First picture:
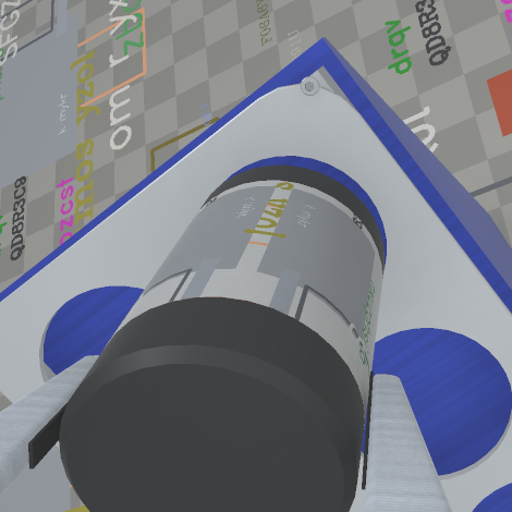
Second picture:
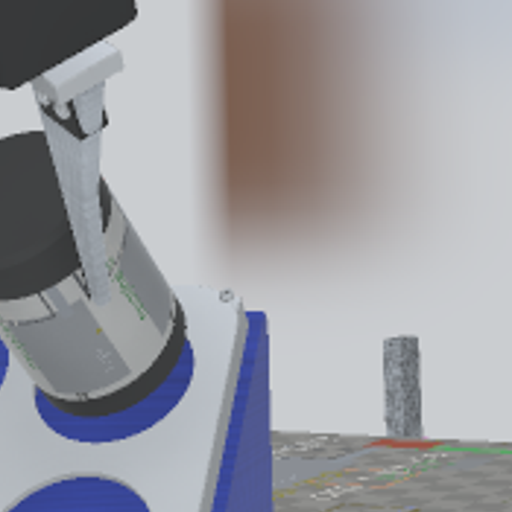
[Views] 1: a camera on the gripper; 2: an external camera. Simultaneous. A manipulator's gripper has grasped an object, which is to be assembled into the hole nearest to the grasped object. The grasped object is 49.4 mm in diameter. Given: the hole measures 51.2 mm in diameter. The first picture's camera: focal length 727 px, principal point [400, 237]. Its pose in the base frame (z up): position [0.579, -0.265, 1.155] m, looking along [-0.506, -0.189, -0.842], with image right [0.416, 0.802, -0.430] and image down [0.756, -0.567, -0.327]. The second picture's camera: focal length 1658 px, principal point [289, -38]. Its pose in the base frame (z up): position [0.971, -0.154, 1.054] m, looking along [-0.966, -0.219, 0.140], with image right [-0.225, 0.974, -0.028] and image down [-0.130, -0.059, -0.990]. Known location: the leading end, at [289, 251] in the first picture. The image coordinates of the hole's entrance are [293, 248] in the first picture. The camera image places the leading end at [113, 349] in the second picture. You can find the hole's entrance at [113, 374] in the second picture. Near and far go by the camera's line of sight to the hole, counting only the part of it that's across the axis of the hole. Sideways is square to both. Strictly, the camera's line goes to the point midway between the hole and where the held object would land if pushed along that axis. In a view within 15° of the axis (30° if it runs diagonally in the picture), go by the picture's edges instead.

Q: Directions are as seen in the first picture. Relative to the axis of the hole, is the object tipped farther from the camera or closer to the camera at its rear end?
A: Farther

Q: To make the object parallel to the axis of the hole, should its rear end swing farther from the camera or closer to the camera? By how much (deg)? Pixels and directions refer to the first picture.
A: 9° closer

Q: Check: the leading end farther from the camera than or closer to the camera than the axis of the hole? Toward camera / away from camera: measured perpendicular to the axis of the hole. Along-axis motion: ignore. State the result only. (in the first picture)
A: Closer

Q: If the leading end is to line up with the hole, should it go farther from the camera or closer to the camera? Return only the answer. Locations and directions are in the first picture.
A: Farther
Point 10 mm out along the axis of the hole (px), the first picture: [287, 260]
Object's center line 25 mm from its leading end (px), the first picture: [270, 303]
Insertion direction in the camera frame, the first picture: [0.01, -0.31, 0.95]
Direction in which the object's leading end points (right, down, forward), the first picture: [0.04, -0.45, 0.89]
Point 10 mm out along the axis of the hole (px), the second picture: [105, 353]
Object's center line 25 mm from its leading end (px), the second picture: [81, 303]
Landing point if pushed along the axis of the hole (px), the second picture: [121, 370]
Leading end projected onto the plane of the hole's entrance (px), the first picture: [295, 239]

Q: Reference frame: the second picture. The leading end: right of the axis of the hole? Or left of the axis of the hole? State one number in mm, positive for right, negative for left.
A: 2.6
